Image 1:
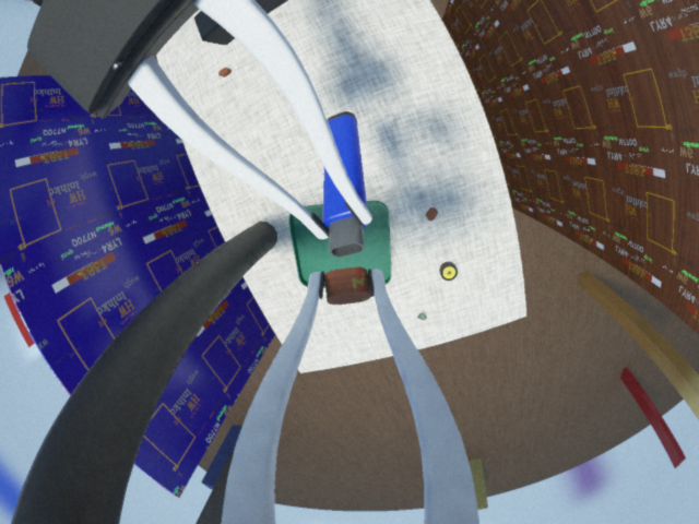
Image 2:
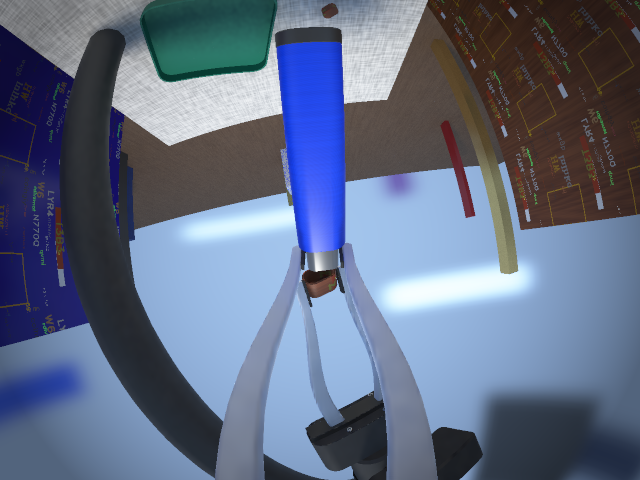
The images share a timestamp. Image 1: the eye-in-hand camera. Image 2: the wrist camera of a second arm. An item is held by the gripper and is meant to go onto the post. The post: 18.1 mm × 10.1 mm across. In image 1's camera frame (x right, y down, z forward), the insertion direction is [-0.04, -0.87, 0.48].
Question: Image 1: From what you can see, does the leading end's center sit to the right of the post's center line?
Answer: No

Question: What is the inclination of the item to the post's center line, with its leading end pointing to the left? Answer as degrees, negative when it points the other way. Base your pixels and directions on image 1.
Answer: +4

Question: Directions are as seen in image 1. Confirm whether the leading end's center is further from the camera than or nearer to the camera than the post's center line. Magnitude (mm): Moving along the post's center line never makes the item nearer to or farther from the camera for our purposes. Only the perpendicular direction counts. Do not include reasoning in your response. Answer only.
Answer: 5.1 mm further

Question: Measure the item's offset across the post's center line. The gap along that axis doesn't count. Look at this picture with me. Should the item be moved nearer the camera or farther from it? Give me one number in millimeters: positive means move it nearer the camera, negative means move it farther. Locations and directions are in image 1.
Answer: +5.1 mm

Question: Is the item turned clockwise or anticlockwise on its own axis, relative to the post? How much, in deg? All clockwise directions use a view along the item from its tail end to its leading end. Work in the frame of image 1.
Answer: 20 degrees clockwise

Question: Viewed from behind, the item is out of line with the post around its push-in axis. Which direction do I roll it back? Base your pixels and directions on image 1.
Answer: Counterclockwise

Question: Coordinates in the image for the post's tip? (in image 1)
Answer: (346, 250)

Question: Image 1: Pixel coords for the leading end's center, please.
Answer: (345, 274)

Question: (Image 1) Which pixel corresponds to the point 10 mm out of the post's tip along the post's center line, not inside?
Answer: (347, 267)

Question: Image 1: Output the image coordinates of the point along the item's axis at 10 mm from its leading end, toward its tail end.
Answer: (348, 292)

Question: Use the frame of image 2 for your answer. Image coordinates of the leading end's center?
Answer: (318, 273)

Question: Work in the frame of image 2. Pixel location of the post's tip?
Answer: (323, 264)

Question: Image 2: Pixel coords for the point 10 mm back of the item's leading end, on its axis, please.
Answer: (320, 283)

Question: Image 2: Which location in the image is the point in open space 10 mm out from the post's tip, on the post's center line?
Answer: (323, 276)

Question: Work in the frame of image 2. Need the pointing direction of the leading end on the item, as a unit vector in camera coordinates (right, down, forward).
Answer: [-0.12, -0.77, -0.62]

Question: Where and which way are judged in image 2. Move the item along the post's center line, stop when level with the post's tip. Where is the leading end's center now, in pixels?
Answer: (317, 260)

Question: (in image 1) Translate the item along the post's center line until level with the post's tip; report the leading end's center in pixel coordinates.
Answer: (345, 255)
